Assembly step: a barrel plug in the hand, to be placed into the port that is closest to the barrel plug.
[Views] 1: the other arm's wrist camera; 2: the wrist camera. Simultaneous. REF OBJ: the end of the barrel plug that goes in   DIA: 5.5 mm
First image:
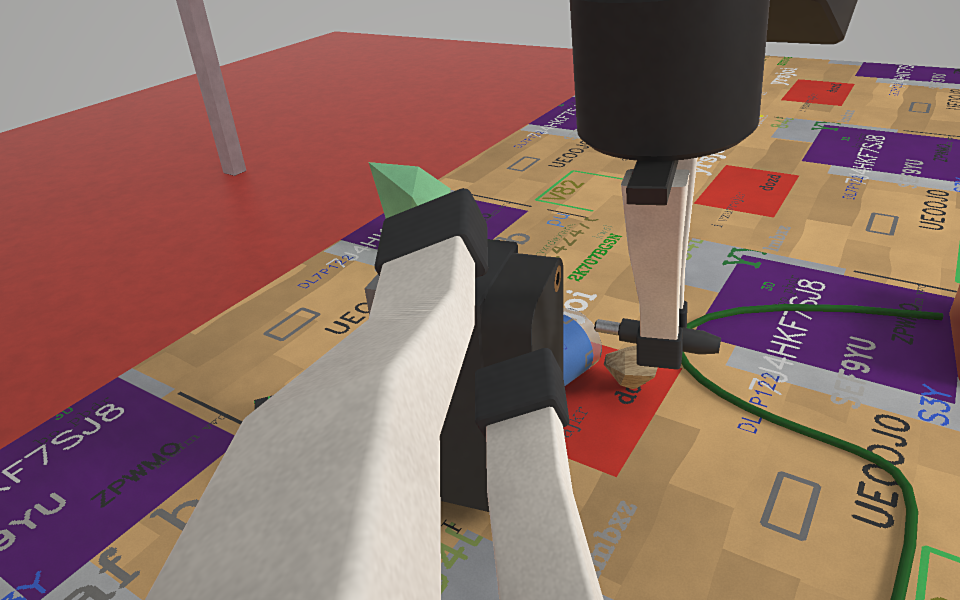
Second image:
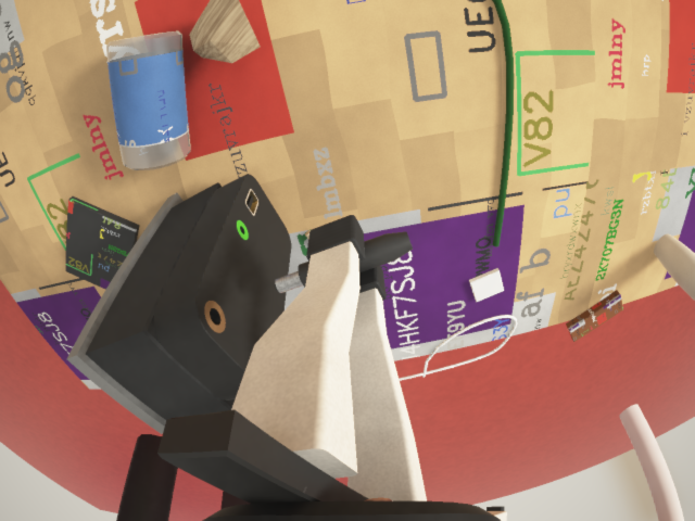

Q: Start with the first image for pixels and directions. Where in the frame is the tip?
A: (595, 325)
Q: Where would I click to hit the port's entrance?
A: (557, 278)
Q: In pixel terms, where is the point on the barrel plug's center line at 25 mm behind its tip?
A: (655, 335)
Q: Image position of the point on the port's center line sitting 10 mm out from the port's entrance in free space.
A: (580, 281)
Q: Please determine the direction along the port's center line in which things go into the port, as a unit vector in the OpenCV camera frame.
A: [-0.94, -0.13, 0.31]
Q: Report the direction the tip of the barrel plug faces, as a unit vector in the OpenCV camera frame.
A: [-0.93, -0.15, 0.34]
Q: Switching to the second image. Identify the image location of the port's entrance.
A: (215, 316)
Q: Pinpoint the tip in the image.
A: (276, 286)
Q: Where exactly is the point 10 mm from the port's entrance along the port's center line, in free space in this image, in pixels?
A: (238, 307)
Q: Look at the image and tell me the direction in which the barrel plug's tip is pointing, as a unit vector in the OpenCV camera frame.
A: [-0.93, 0.33, 0.17]
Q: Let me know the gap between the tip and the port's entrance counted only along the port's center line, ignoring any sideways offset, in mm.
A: 18.1
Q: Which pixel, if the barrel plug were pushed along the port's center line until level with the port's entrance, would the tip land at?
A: (236, 302)
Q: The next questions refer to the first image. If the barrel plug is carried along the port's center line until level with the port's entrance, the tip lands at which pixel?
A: (553, 319)
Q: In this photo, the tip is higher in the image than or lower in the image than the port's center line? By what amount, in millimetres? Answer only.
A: 17.5 mm lower
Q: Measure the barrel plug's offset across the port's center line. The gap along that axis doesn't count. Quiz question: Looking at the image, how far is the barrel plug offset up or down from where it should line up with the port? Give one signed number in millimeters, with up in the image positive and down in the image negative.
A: -17.5 mm
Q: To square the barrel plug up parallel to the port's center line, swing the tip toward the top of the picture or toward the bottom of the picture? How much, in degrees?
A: 1 deg down
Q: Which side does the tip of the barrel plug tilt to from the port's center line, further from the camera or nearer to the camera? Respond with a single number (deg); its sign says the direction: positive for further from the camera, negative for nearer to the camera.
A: 2
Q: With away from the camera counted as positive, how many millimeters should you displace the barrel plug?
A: -1.5 mm
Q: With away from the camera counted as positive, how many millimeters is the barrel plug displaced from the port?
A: 1.5 mm
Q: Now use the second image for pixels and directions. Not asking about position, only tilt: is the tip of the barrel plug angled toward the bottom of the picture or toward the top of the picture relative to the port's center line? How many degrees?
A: 2 deg up
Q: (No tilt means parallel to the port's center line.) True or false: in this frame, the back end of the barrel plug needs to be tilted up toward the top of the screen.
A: True
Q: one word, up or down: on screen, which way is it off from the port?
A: up
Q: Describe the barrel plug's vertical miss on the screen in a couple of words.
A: Too far up
